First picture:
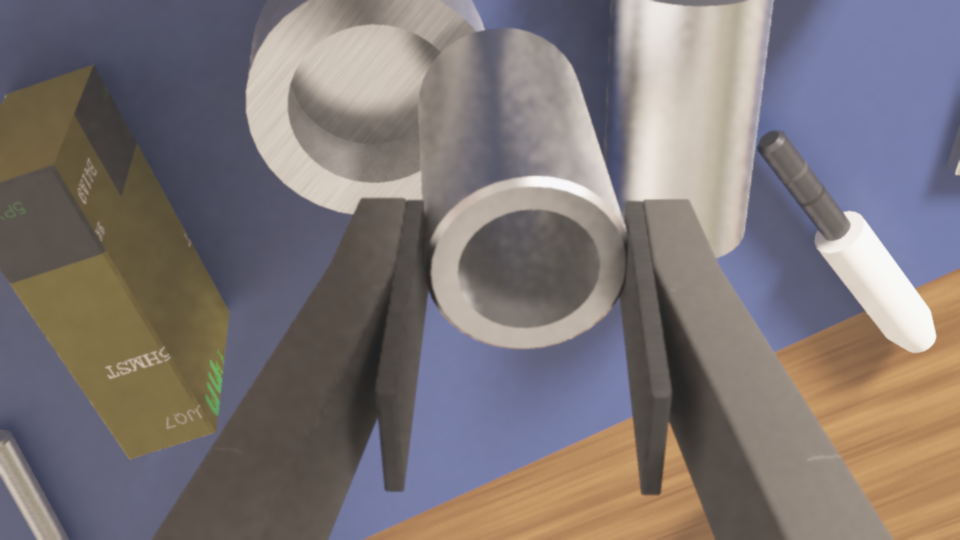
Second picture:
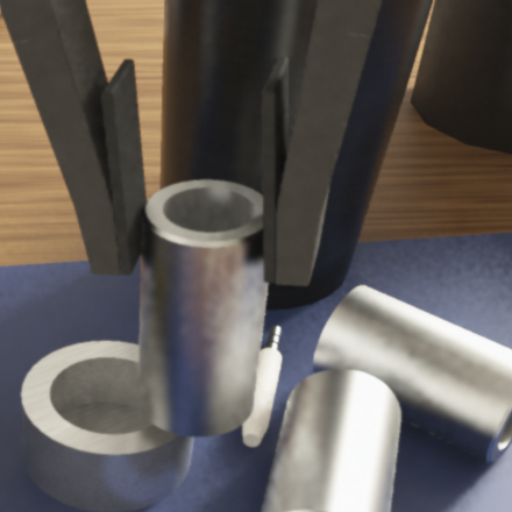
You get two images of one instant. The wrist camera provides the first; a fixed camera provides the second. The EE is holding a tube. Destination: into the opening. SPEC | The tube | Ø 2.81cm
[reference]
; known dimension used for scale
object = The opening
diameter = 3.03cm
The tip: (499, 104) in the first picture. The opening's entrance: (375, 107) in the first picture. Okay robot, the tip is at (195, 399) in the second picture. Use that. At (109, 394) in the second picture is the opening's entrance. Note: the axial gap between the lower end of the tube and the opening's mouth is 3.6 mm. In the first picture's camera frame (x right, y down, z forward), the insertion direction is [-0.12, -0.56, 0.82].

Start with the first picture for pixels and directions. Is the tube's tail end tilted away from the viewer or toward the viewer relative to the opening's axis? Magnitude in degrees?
Toward, 1°

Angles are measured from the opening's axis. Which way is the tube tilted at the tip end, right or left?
Right

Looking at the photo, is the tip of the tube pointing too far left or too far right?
It's pointing too far right.

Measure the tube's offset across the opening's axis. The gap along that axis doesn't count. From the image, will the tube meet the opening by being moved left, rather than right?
Yes

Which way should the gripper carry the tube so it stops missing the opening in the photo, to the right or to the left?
It should carry it to the left.
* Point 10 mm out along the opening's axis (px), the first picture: (377, 133)
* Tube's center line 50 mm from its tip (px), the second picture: (208, 215)
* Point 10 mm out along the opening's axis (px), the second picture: (111, 362)
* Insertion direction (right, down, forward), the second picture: [-0.01, 0.74, 0.68]
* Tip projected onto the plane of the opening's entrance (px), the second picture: (194, 410)
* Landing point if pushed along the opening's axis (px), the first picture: (496, 95)
